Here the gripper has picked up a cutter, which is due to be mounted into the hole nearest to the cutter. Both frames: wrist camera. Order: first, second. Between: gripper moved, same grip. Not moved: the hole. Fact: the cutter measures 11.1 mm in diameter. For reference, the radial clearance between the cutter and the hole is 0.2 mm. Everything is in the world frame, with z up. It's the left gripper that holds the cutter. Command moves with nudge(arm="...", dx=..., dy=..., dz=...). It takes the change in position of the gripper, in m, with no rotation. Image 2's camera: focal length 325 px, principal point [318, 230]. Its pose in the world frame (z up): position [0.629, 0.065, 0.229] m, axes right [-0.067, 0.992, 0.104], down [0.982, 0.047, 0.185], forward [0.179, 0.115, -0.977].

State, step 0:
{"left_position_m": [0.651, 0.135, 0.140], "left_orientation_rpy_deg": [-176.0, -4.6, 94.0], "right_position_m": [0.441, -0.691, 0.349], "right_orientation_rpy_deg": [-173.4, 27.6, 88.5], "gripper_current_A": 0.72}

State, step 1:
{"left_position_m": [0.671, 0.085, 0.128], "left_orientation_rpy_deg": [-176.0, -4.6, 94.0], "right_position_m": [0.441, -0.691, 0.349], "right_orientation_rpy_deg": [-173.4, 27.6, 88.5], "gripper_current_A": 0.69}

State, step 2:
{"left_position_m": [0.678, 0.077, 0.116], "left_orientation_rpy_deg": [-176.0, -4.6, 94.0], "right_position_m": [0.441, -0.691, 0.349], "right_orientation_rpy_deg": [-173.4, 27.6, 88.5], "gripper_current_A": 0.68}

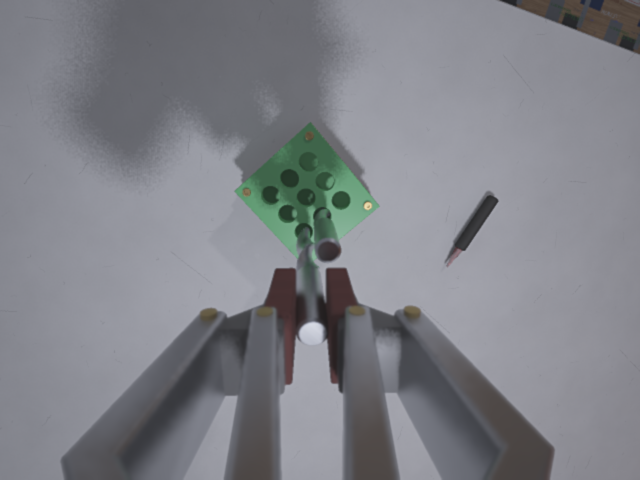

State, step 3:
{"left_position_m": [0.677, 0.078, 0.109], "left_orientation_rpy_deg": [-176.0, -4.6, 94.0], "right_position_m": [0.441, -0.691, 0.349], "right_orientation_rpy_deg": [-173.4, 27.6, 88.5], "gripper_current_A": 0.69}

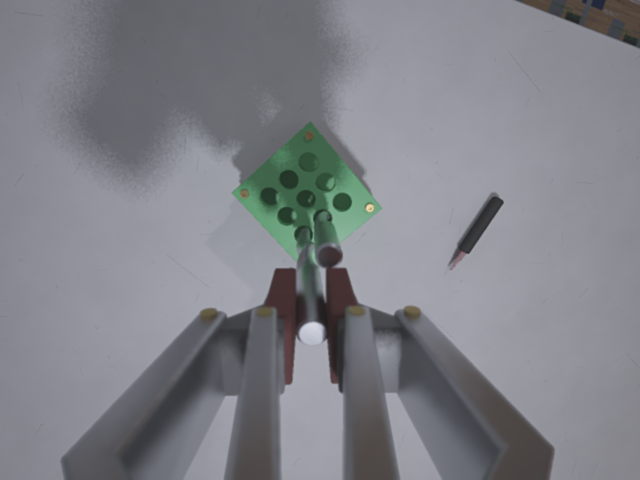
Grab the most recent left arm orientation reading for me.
[-176.0, -4.6, 94.0]

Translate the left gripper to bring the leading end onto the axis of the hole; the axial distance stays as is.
nudge(arm="left", dx=0.000, dy=-0.001, dz=0.000)

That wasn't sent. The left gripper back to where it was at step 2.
nudge(arm="left", dx=0.001, dy=-0.001, dz=0.007)
